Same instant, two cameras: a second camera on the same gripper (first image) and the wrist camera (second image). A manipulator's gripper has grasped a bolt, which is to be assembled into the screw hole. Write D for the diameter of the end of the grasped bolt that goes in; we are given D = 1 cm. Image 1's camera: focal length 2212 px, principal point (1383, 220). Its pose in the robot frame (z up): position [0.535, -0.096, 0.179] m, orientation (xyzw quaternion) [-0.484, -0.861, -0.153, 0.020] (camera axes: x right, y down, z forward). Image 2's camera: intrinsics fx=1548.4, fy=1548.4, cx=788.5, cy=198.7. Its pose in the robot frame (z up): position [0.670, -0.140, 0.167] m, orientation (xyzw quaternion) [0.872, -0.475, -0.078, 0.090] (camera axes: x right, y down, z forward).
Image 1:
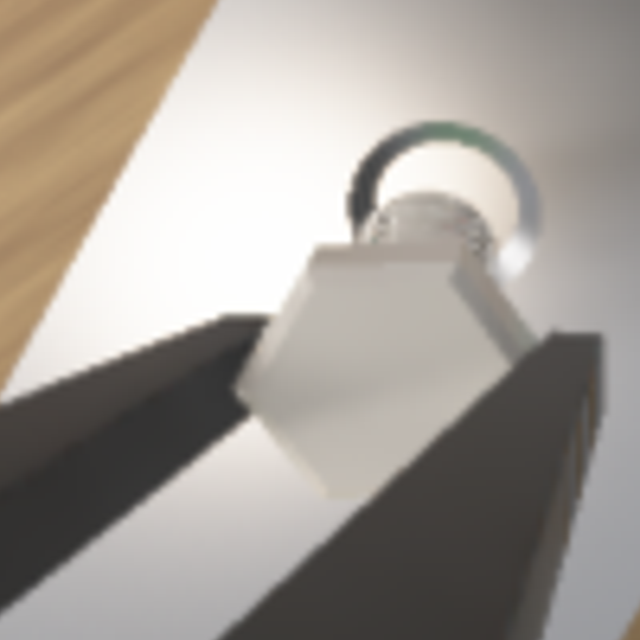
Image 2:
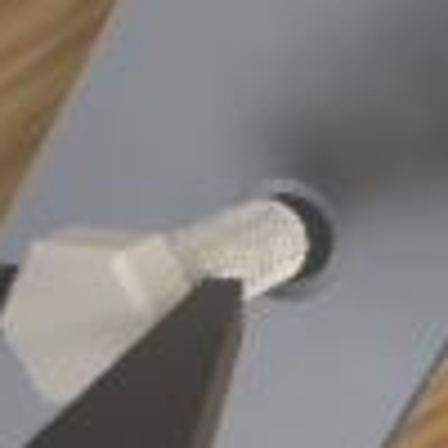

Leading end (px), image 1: (428, 248)
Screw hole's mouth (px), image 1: (444, 211)
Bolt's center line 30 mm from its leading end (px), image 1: (394, 365)
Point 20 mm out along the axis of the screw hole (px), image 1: (382, 278)
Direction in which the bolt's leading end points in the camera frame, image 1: [-0.32, -0.24, 0.92]
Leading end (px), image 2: (268, 239)
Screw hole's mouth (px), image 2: (285, 240)
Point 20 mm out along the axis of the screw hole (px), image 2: (214, 290)
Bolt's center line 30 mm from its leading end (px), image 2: (104, 316)
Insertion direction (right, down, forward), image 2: [0.05, -0.23, 0.97]
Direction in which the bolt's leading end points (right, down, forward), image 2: [0.19, -0.22, 0.96]
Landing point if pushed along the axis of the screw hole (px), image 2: (285, 227)
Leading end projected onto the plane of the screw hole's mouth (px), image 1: (443, 230)
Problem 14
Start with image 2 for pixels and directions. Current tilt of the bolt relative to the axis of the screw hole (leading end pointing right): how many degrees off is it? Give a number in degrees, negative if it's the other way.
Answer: +8
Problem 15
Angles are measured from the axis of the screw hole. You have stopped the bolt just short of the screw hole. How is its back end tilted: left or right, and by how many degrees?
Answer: Left, 8°
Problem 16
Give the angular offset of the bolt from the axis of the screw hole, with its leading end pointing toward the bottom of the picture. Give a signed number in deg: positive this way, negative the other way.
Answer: +1
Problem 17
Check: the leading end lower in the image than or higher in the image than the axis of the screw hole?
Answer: Higher
